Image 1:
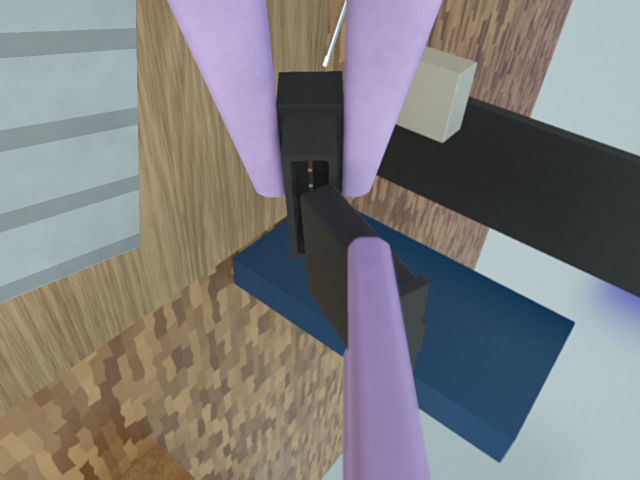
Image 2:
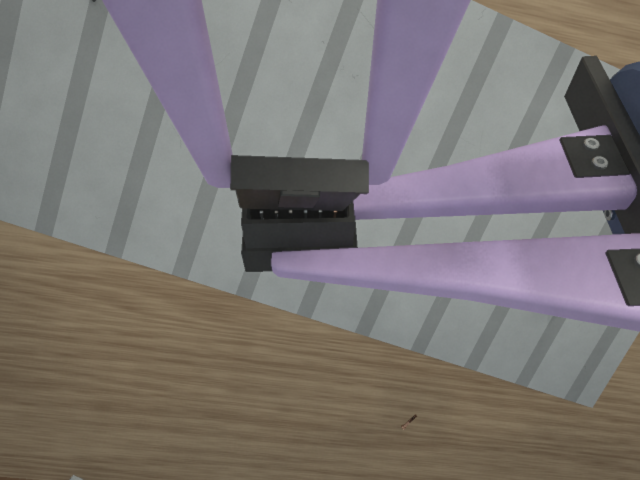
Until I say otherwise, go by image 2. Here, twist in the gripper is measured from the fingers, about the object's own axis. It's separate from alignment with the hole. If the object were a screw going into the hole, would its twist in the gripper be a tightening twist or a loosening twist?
It would be a tightening twist of 2 degrees.

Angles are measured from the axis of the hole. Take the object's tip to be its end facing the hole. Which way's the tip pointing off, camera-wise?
Away from the camera.

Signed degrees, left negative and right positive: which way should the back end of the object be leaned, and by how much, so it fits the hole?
-5°

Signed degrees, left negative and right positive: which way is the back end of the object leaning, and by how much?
+5°

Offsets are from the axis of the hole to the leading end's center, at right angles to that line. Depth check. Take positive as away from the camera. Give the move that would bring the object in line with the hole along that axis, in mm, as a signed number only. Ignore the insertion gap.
+2

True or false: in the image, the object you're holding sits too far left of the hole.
True

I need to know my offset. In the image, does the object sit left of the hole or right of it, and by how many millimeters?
Left of it, 1 mm

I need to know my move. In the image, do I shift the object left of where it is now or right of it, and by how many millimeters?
Right of it, 1 mm
